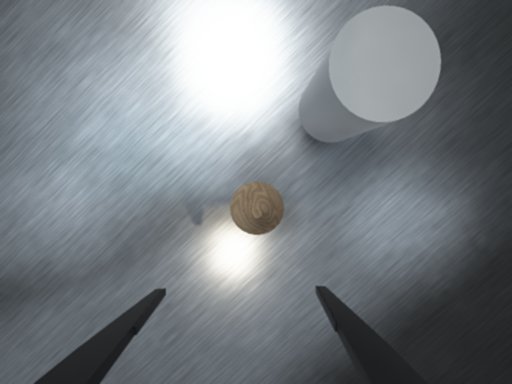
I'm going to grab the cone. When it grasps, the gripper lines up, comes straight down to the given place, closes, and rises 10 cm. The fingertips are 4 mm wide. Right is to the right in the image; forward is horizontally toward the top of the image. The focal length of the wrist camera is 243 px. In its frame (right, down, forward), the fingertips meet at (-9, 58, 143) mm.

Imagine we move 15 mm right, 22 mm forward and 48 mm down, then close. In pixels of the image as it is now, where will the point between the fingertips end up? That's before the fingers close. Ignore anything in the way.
(263, 232)

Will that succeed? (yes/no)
no
